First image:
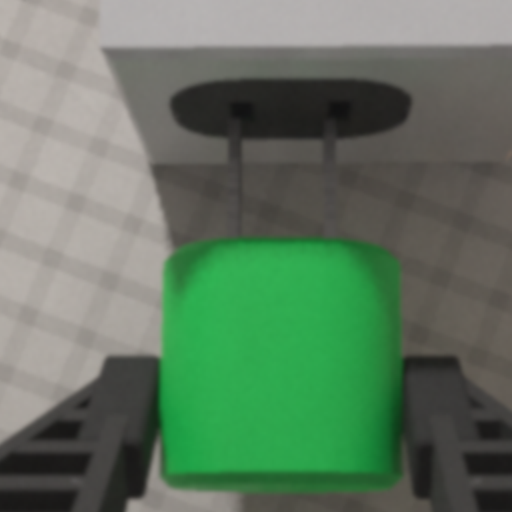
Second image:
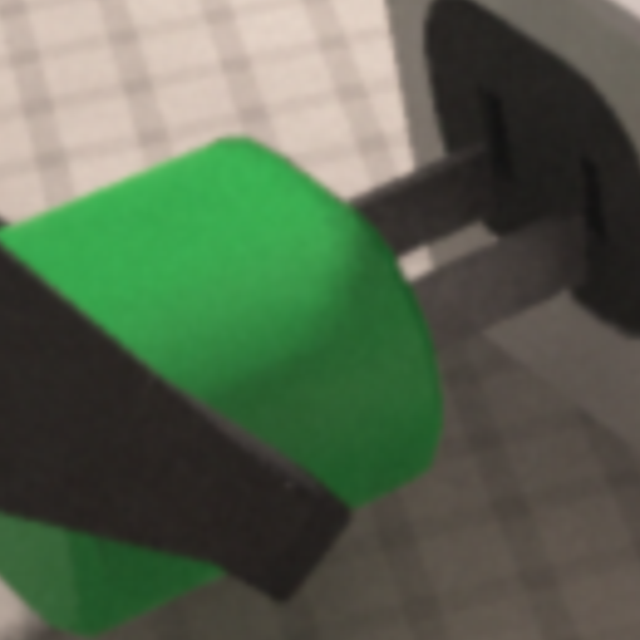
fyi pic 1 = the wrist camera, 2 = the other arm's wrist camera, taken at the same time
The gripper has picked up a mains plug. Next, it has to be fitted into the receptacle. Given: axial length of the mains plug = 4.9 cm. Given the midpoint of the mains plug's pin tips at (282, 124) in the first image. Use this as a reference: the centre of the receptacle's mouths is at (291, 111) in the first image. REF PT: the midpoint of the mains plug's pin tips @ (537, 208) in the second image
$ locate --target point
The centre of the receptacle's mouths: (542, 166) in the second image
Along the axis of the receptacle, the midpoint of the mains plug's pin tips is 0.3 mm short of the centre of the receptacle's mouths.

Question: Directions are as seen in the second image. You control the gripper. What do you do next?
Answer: Tilt the mains plug's back end 2.1 degrees down in the image, pivoting on its leading end. Move the mains plug 2.8 mm up in the image and 3.8 mm towards the camera. Then slide it straight in.

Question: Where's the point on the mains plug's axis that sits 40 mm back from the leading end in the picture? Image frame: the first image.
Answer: (281, 419)

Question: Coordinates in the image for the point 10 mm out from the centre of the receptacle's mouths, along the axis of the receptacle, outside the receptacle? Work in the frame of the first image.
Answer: (291, 185)

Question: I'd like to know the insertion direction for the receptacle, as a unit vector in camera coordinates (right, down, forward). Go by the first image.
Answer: [-0.01, -0.99, 0.12]

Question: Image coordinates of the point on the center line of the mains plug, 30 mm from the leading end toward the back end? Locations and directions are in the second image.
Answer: (205, 359)

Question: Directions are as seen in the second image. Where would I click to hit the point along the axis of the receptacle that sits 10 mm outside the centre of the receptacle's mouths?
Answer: (436, 218)

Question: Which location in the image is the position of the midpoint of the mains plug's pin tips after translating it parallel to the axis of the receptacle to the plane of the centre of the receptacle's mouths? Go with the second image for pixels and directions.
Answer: (541, 206)

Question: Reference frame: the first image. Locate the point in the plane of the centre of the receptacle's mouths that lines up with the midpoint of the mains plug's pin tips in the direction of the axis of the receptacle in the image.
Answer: (282, 122)

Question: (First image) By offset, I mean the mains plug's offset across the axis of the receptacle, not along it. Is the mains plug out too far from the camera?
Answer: Yes

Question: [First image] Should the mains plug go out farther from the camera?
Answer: No

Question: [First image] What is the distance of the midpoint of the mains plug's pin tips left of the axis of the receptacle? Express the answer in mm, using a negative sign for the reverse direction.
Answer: +1.2

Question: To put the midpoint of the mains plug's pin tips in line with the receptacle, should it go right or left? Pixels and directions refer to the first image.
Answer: Right
